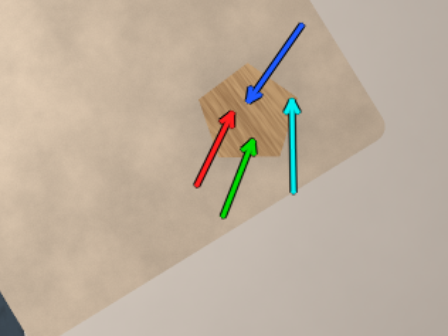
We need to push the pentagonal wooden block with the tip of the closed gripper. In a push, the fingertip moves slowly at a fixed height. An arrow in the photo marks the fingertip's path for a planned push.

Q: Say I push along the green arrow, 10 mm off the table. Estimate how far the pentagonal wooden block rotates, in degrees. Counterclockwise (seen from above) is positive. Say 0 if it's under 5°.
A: 10
